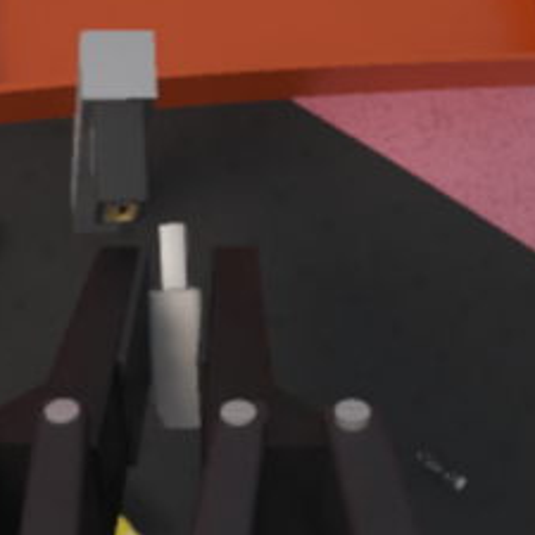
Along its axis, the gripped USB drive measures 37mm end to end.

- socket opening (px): (120, 213)
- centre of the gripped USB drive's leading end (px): (174, 226)
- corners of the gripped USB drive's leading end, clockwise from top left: (159, 224), (184, 223), (188, 229), (165, 230)
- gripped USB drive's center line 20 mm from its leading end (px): (179, 334)
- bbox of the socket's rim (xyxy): [104, 204, 136, 220]
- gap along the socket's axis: 3.6 mm
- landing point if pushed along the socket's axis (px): (173, 208)
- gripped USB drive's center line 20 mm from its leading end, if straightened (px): (181, 333)
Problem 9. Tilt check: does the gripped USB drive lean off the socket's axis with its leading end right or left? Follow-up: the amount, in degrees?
1° right
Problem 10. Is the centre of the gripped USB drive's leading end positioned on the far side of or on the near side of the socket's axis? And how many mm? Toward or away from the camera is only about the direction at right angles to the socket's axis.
1.6 mm to the near side
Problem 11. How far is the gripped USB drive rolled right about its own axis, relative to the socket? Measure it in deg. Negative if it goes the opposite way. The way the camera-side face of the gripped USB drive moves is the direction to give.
-12
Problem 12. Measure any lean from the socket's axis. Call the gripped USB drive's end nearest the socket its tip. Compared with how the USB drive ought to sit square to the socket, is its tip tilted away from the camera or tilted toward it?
Toward it
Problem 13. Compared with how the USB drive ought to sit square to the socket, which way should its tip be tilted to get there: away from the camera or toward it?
Away from the camera
